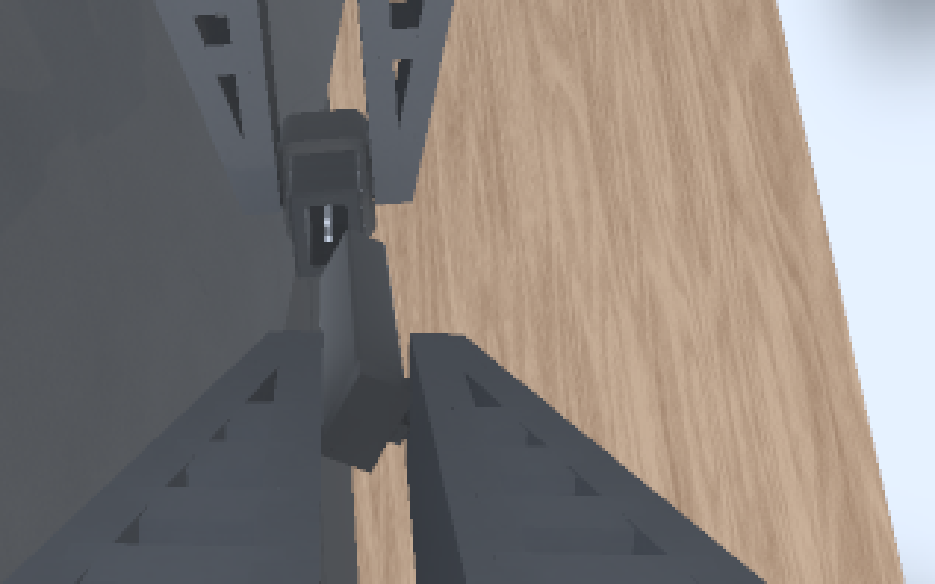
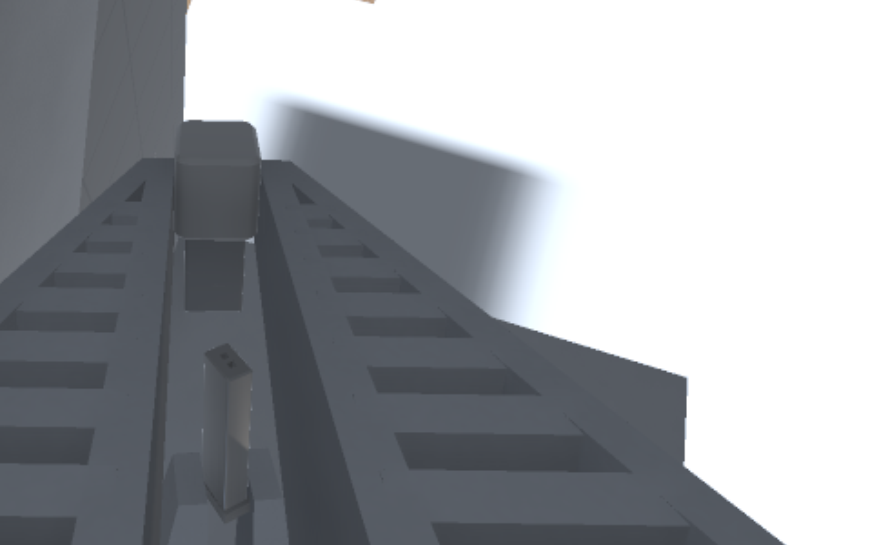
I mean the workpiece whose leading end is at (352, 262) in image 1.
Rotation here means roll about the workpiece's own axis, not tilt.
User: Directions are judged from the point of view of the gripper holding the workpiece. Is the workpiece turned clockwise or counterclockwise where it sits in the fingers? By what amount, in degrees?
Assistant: Clockwise, 24°
